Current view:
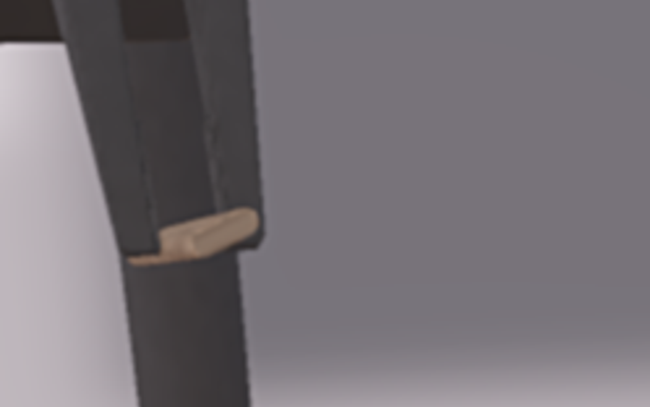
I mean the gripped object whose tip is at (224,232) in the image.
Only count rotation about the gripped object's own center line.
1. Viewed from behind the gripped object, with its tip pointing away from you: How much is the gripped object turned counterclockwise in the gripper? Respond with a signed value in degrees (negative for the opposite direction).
-21.3
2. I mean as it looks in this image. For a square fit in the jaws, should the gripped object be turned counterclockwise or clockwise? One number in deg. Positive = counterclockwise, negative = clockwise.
-21.3
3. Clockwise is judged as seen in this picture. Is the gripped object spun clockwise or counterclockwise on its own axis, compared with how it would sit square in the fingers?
Counterclockwise
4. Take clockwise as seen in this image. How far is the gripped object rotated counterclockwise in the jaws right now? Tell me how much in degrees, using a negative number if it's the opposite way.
+21.3
